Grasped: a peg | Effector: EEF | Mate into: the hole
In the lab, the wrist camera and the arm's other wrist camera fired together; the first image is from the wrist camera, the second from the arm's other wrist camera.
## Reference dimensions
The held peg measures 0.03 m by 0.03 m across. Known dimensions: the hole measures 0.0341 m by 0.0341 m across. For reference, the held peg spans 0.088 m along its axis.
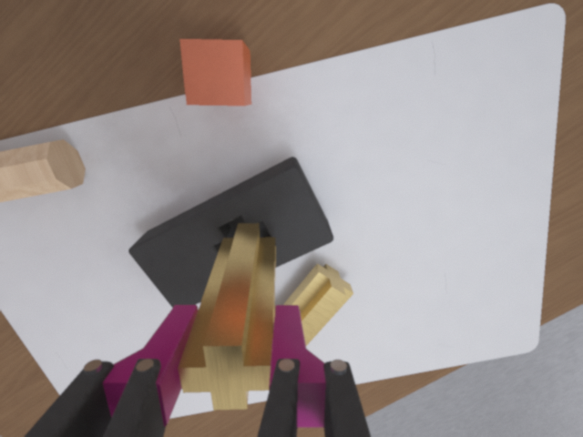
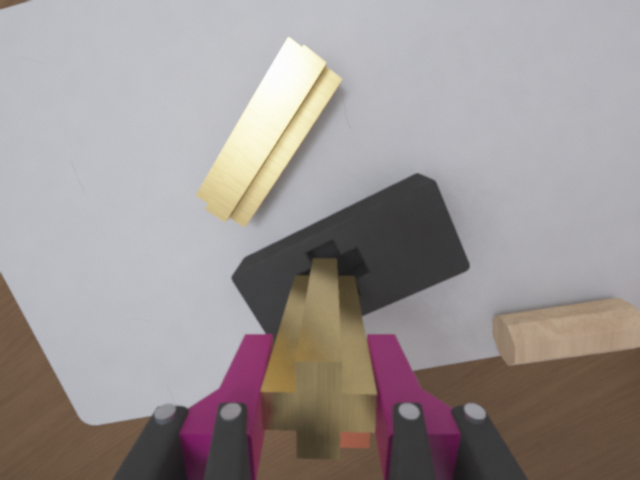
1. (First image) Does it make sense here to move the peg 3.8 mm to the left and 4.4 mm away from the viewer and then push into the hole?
Not yet. Swing the peg's rear end 3° toward the viewer, pivoting on its tip. Twist it 27° anticlockwise, as seen from its rear end. Then make that move, and push it straight in.
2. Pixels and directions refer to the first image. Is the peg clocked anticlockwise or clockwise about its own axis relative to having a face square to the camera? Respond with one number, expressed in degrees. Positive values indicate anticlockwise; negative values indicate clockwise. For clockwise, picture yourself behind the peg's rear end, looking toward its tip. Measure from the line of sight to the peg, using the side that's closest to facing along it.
12
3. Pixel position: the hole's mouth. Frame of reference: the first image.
(243, 245)
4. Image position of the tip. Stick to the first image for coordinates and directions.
(250, 246)
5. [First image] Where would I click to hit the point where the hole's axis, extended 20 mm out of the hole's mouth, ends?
(239, 261)
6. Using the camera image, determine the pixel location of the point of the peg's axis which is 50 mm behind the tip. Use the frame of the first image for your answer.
(240, 303)
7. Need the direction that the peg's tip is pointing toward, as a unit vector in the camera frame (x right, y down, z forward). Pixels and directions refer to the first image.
[-0.03, -0.42, 0.91]
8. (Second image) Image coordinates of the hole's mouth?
(334, 274)
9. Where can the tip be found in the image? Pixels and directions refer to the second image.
(324, 286)
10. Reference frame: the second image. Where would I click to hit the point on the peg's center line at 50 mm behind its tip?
(322, 337)
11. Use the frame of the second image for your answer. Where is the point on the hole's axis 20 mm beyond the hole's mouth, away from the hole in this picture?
(334, 291)
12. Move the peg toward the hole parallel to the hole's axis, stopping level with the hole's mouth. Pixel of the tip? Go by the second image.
(324, 279)
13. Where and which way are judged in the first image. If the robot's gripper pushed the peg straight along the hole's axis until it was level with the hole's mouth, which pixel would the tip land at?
(251, 240)
